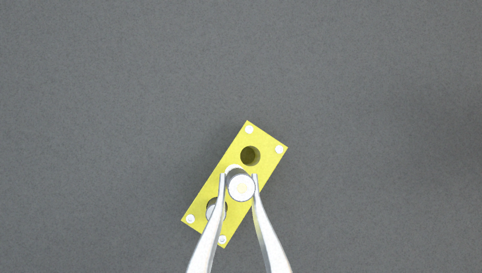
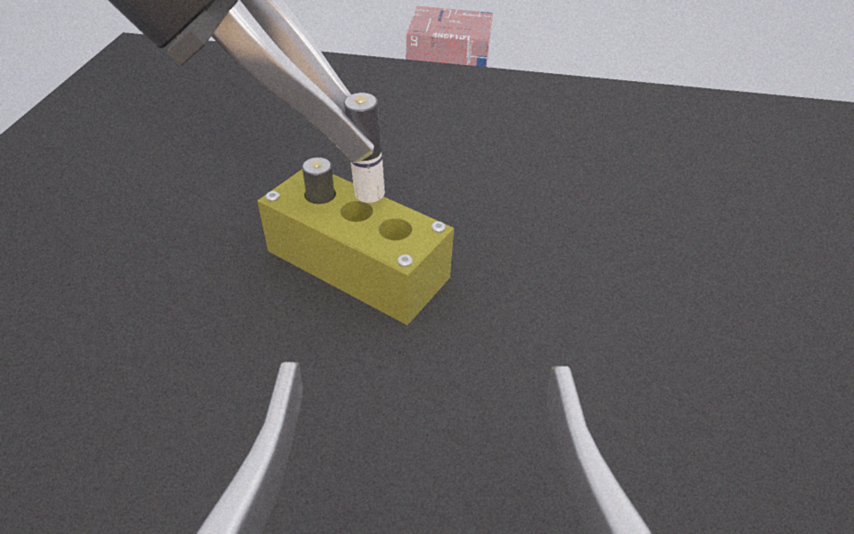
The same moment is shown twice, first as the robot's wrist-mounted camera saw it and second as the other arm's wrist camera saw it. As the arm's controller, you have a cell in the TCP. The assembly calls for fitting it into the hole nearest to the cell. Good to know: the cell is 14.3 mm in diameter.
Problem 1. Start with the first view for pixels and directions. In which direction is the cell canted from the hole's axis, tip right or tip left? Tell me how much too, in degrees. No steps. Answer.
Left, 2 degrees

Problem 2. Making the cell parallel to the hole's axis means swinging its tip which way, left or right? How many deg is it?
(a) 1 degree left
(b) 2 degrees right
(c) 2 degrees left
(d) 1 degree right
b

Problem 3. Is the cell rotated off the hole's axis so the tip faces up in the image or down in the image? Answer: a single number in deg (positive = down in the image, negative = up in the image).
-2

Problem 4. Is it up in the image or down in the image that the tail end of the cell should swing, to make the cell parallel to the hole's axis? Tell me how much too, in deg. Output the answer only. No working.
Up, 2 degrees

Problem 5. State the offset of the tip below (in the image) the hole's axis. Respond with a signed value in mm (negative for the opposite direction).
-6.8

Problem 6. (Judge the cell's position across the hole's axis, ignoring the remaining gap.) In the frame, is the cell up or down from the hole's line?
It's up from the line in the frame.
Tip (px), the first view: [234, 174]
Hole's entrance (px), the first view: [233, 181]
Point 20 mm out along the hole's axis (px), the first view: [234, 185]
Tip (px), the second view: [369, 193]
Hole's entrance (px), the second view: [356, 211]
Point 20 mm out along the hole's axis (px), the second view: [354, 178]
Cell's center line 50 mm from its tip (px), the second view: [360, 101]
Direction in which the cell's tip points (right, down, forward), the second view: [0.00, 0.69, 0.73]
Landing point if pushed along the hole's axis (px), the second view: [370, 211]
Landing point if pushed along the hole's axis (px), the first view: [233, 172]

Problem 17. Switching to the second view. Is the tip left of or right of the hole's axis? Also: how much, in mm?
Right, 6.8 mm

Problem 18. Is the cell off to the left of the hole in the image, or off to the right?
It's off to the right.
